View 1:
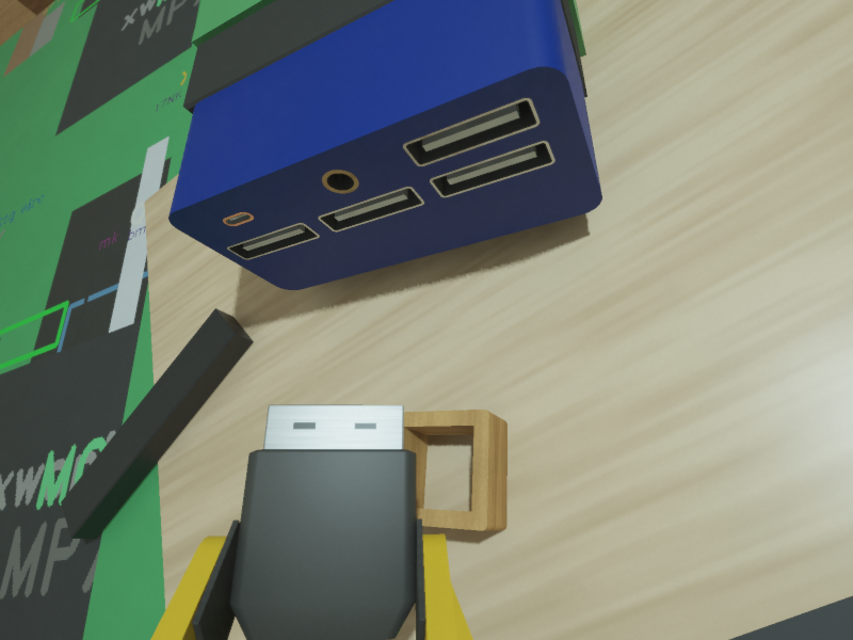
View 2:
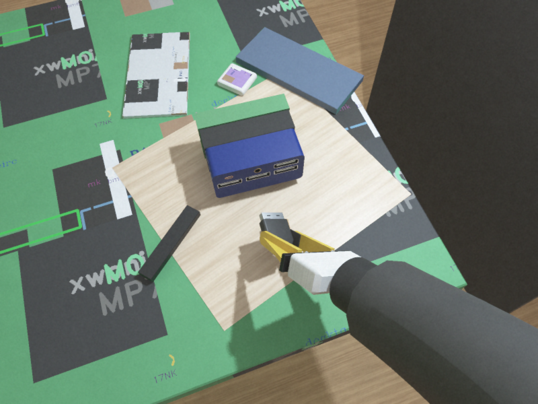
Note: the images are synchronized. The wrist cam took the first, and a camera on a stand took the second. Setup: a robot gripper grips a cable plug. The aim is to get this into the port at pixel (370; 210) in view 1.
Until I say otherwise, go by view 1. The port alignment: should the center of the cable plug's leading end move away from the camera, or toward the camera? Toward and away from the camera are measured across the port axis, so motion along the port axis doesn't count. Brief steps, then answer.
View 1: leading end at (338, 408), port at (370, 210)
View 2: leading end at (270, 213), port at (258, 176)
Let g be the gap along the axis, d the offset away from view 1's camera, and s the offset to the right in view 1
s ≈ -5.2 mm
In view 1 it looks 43.6 mm out along the axis: 0.81 g + 0.58 d + 0.01 s = 43.6
In view 2 it looks 1.3 mm across the axis (right is positive): -0.68 d + 0.74 s = 1.3
Solving: g = 59.3 mm, d = -7.6 mm
Final answer: Away
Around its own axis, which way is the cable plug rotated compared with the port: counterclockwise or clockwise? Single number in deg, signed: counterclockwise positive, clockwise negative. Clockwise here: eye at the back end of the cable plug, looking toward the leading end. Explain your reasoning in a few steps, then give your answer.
Across its leading end, its midline runs from (271, 408) to (404, 408)
Matched to the port, that would run from (287, 415) to (395, 400)
So it's rolled about 30° clockwise
Final answer: -30
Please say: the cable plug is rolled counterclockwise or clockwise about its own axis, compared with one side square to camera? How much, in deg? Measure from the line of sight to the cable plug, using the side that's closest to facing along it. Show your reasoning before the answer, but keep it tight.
Across its leading end, its midline runs from (271, 408) to (404, 408)
Square to the camera, that would run from (270, 406) to (403, 410)
So it's rolled about 7° counterclockwise
Final answer: Counterclockwise, 7 degrees
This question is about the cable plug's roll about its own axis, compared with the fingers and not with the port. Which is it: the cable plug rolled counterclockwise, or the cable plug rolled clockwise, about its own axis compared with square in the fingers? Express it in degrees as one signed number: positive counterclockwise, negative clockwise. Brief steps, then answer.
Across its leading end, its midline runs from (271, 408) to (404, 408)
Square in the fingers, that would run from (271, 408) to (404, 408)
So it's rolled about 0°
Final answer: 0
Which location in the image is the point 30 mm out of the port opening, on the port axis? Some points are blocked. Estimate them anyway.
(365, 306)
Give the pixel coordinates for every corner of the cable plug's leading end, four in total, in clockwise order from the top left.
(267, 404), (404, 404), (404, 412), (275, 411)
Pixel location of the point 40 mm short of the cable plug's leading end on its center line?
(325, 615)
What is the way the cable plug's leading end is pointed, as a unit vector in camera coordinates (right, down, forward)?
[-0.01, -0.92, 0.39]
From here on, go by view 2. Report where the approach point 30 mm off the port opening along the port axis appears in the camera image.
(264, 196)
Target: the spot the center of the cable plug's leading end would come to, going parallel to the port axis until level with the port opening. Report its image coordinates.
(257, 172)
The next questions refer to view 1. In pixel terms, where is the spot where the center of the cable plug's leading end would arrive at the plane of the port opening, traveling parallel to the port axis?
(351, 192)
